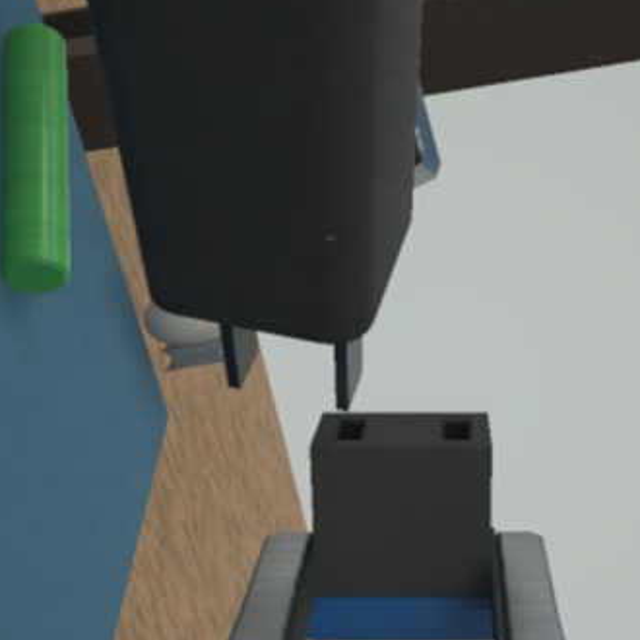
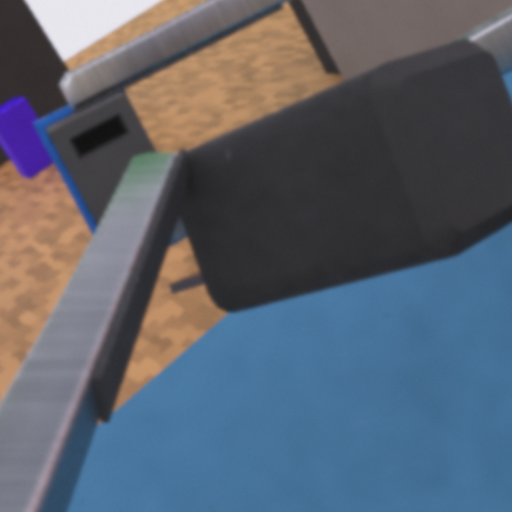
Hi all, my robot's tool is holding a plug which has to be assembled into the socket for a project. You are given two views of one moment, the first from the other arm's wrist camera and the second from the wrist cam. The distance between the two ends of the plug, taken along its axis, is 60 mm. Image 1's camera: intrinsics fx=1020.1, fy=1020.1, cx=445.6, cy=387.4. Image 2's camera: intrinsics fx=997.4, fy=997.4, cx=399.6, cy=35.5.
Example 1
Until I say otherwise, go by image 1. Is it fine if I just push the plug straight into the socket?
No. Swing the plug's back end 33° away from the camera, pivoting on its leading end. Twist it 11° counterclockwise, as seen from its back end. Shift the plug 0.0123 m right and 0.0005 m away from the camera. Then guide it straight in.
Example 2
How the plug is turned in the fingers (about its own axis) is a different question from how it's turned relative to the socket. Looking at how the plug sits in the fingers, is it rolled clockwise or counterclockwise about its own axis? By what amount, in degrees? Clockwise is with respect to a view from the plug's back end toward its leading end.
Counterclockwise, 30°
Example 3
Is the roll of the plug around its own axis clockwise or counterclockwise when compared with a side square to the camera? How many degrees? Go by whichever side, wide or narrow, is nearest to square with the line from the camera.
Clockwise, 21°
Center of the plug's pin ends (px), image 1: (296, 381)
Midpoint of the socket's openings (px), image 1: (403, 428)
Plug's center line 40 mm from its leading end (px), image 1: (274, 74)
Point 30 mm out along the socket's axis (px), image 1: (400, 172)
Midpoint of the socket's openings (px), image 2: (119, 172)
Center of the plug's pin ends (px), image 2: (171, 242)
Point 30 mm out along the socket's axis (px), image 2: (139, 193)
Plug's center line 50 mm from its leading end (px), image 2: (410, 158)
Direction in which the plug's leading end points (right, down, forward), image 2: [-0.71, 0.33, 0.62]
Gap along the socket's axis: 0.0063 m
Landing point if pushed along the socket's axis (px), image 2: (165, 235)
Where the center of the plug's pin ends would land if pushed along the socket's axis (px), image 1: (298, 433)
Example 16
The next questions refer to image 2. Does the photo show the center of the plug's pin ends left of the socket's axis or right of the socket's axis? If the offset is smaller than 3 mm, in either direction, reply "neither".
Right
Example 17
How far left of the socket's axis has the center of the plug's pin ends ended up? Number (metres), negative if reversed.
-0.0071
